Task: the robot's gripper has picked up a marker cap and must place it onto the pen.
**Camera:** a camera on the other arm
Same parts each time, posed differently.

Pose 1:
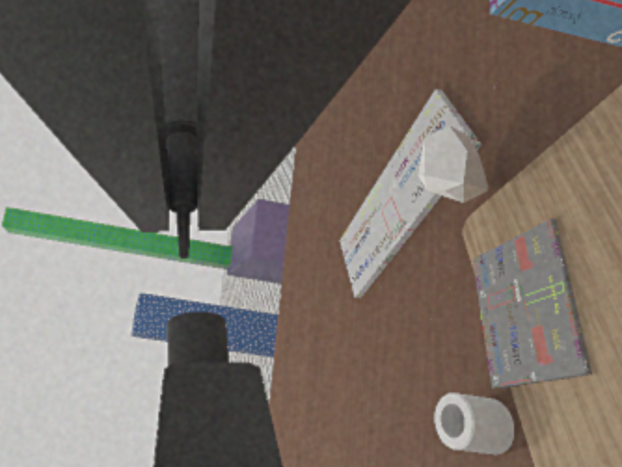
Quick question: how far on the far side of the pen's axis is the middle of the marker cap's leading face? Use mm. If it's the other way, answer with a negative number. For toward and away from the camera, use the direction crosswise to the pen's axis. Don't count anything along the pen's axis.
+1.4

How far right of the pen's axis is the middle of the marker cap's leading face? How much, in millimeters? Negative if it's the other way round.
+2.0

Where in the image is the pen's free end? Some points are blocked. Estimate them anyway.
(184, 256)

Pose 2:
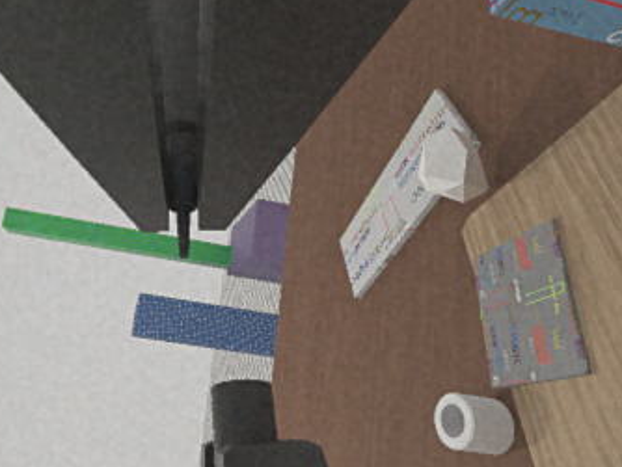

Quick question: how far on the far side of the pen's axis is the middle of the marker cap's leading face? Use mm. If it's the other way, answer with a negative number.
+3.3

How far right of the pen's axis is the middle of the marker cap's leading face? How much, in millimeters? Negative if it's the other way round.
+9.6

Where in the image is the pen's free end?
(184, 256)

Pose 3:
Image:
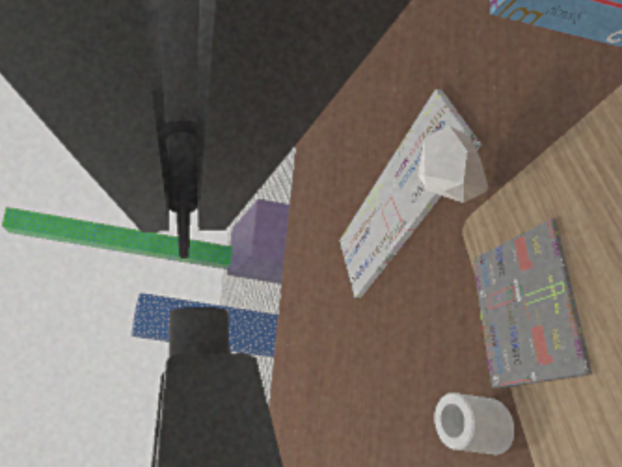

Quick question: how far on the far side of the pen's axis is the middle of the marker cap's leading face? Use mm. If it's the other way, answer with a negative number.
+0.3

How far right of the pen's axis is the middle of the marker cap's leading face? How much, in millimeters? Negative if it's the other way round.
+2.5

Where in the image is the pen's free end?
(184, 256)

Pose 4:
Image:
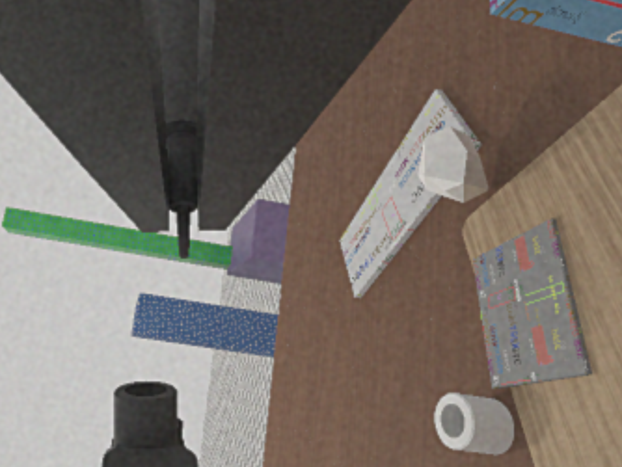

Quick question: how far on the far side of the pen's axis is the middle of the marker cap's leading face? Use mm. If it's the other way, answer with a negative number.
-0.4

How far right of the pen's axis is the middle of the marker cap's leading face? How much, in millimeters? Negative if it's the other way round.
-7.2

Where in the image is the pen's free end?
(184, 256)

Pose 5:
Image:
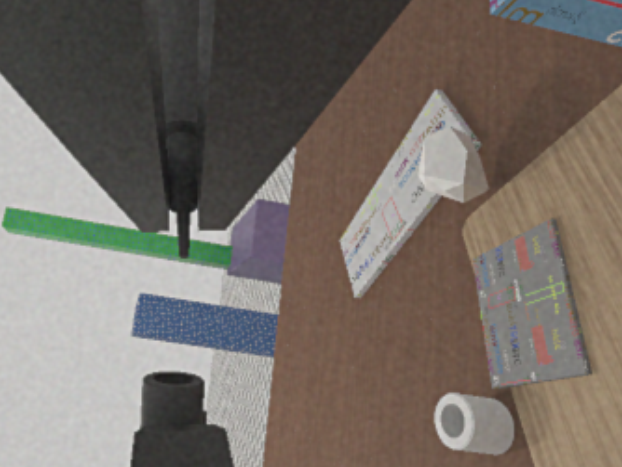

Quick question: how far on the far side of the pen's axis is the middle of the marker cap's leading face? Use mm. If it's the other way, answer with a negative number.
-0.2

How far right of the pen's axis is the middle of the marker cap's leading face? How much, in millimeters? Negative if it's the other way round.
-2.3

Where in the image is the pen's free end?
(184, 256)

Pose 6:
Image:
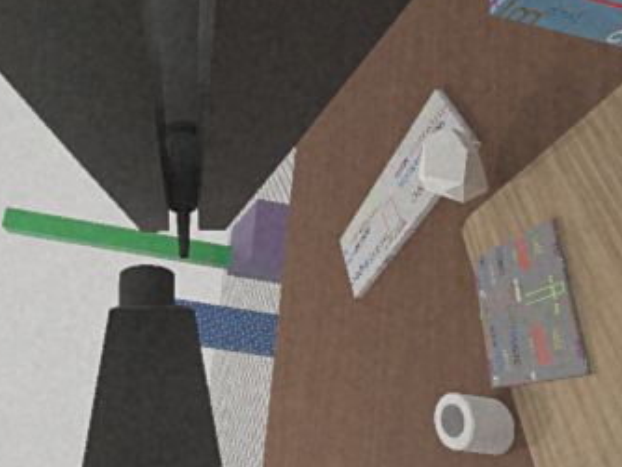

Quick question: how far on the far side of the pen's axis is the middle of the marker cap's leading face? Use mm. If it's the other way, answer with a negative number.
+3.9

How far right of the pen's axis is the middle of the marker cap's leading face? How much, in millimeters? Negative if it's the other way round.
-7.3

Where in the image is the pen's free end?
(184, 256)

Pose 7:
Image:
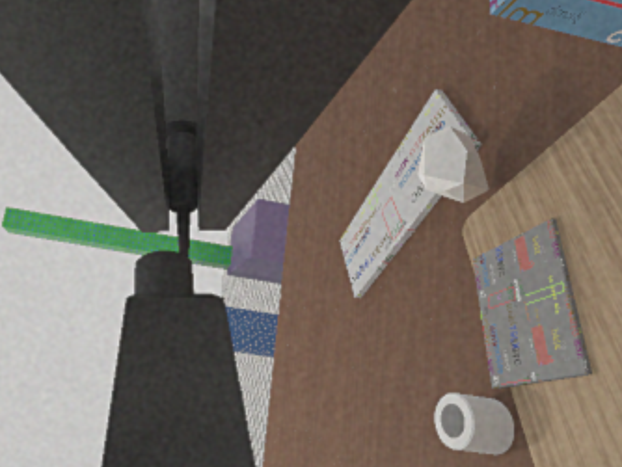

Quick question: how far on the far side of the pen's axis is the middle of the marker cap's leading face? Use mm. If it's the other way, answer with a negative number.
-0.2

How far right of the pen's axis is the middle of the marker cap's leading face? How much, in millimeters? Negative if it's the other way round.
-3.9

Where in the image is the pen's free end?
(184, 256)
